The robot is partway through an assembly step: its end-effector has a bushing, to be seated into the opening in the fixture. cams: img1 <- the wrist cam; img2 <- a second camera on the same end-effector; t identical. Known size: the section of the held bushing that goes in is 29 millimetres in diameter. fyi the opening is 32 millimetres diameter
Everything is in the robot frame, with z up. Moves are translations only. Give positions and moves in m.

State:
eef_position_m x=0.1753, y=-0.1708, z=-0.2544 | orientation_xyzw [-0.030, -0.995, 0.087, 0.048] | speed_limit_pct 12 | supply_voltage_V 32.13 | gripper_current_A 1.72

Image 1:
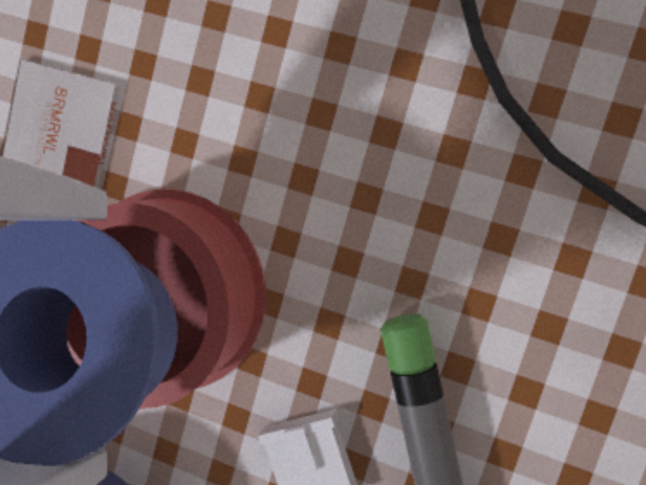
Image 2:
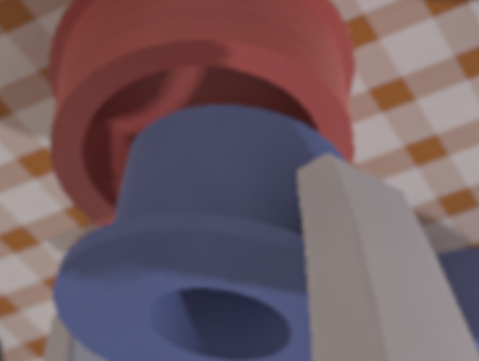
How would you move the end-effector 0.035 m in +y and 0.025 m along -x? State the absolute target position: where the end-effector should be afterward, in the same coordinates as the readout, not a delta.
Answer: x=0.1503, y=-0.1358, z=-0.2544
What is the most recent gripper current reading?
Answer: 1.72 A
